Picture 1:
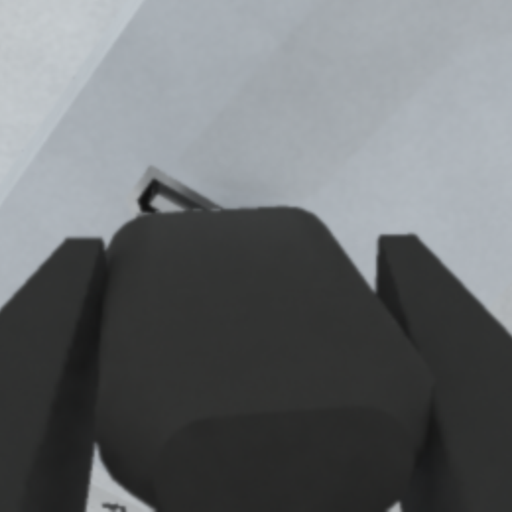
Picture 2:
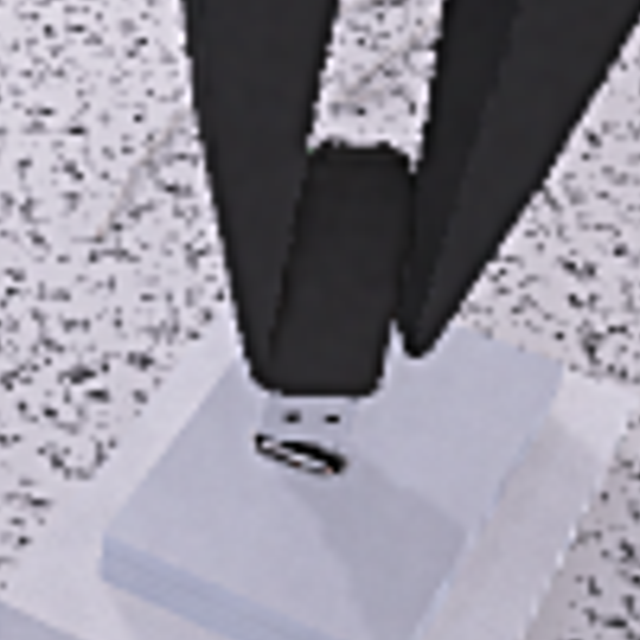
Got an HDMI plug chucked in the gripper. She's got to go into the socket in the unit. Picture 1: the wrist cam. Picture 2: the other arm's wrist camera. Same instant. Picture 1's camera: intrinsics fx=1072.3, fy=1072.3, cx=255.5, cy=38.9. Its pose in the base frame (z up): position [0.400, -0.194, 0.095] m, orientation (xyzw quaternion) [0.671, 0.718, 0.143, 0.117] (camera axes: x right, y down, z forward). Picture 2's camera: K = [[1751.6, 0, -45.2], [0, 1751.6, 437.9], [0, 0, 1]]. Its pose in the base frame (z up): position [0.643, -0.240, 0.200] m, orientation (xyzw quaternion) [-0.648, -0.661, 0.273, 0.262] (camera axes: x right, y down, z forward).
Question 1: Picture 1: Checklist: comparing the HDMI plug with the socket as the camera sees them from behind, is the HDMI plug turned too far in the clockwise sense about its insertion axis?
No
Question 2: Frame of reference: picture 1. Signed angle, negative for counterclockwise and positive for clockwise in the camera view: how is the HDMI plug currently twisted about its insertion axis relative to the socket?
-35°
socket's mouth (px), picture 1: [202, 232]
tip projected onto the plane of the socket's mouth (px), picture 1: [212, 219]
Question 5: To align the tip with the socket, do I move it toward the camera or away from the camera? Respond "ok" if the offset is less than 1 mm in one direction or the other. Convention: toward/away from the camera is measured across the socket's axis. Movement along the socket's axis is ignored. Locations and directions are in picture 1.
away
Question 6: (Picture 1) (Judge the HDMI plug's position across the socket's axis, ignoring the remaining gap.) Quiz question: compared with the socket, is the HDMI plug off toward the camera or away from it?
Toward it
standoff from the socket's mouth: 2.3 mm
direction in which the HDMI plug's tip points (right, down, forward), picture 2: [-0.08, 0.87, 0.49]
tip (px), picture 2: [303, 435]
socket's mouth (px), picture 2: [296, 452]
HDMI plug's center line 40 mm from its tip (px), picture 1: [270, 419]
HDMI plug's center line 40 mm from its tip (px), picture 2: [352, 191]
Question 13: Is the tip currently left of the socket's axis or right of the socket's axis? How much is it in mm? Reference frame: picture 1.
right, 0.9 mm
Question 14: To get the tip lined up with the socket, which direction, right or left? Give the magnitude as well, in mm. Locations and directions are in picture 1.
left, 0.9 mm
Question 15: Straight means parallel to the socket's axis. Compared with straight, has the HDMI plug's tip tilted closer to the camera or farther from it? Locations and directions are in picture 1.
Farther from the camera.
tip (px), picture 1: [211, 232]
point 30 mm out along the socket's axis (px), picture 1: [192, 458]
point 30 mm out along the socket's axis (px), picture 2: [324, 305]
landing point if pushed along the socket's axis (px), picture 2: [301, 446]
